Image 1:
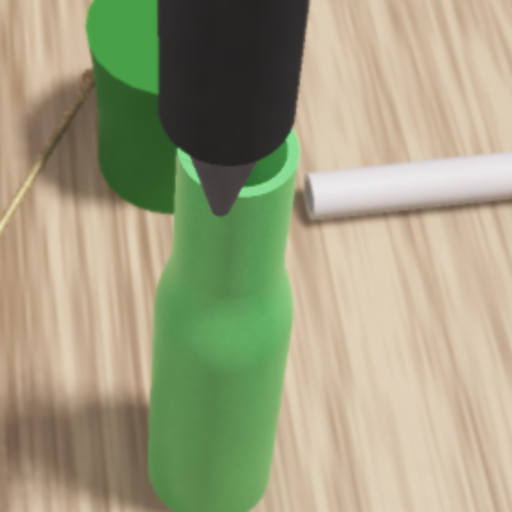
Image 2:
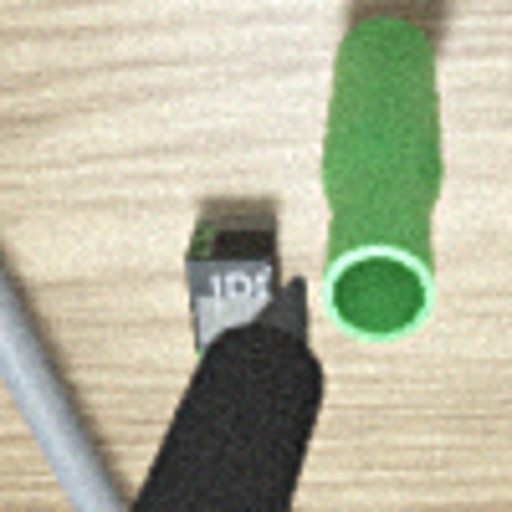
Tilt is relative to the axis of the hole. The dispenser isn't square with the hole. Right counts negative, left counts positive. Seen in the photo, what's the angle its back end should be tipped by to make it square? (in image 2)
-6.8°
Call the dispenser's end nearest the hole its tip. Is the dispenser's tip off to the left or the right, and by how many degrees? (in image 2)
The right, 6.8°
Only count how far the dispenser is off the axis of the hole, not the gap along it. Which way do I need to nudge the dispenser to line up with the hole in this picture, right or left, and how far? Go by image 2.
Right, 10.9 mm
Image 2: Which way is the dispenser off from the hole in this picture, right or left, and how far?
Left, 10.9 mm
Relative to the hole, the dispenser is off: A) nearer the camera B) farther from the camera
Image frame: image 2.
A
